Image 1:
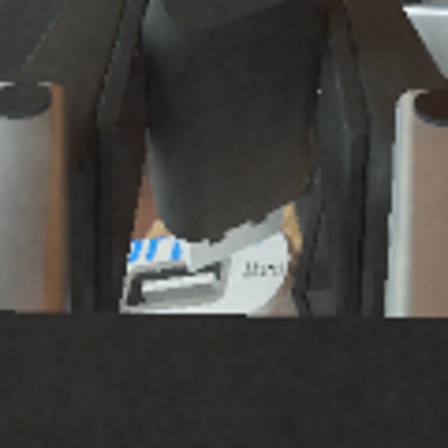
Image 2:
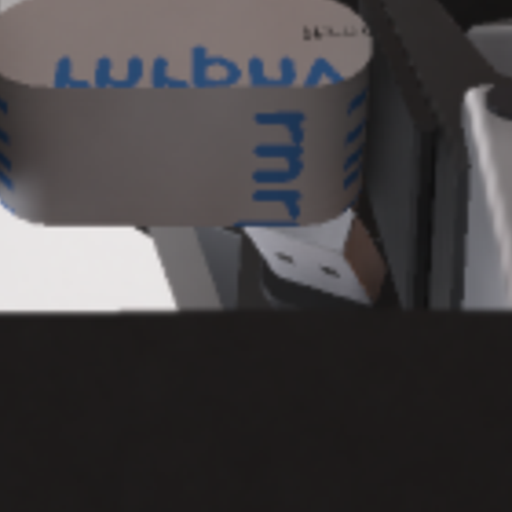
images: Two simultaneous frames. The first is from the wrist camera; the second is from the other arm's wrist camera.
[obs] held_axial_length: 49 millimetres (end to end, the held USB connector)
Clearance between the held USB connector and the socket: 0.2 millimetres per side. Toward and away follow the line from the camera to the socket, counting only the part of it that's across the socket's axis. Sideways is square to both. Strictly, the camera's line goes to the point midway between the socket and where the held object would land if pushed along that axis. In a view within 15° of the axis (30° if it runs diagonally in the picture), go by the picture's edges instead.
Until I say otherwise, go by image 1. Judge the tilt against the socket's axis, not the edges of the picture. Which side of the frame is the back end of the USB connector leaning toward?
Right
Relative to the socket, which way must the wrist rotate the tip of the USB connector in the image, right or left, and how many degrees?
Right, 11 degrees
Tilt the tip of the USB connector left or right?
Right
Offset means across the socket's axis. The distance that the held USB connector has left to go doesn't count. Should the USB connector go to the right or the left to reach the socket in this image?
The left
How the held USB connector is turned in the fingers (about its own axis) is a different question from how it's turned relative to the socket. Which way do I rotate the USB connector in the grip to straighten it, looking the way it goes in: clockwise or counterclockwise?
clockwise
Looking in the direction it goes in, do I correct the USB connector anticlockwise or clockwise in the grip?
clockwise
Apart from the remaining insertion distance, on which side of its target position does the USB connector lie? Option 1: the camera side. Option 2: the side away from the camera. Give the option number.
1
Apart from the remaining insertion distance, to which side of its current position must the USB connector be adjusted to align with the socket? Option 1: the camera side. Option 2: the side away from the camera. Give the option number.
2
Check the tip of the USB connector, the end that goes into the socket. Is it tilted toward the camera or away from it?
Away from it
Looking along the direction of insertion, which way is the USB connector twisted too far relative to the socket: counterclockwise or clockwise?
counterclockwise
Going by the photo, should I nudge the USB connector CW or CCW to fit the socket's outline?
Nudge it 30° CW.
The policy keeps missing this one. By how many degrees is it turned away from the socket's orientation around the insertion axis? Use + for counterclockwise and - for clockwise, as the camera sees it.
30°
